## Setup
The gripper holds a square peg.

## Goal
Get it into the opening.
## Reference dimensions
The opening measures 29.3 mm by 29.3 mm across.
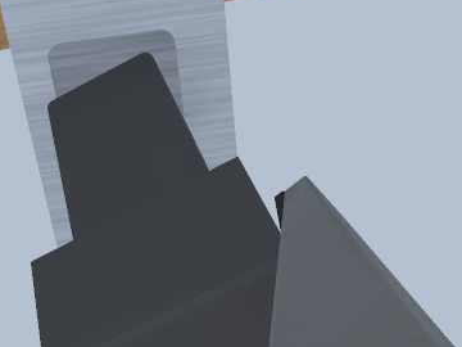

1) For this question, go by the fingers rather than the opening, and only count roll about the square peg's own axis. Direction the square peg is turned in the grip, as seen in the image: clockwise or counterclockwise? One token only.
clockwise

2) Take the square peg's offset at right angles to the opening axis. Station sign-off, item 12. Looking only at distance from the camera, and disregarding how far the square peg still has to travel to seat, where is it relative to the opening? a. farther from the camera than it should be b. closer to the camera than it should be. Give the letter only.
a

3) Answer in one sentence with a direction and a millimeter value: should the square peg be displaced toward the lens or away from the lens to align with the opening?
It should be displaced 3.9 mm toward the lens.

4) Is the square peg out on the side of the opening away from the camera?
Yes

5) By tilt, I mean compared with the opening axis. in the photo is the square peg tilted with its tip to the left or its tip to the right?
left

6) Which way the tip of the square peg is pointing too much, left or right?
It points too much to the left.

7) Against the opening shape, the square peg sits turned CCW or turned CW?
CCW

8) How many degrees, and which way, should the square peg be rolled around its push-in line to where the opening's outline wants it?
18° clockwise.

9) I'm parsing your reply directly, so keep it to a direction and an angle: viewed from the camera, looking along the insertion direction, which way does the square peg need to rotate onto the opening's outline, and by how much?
clockwise 18°

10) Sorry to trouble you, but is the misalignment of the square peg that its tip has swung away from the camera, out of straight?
No

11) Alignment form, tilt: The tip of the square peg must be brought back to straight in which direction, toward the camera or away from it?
The tip must be brought back 3° away from the camera.
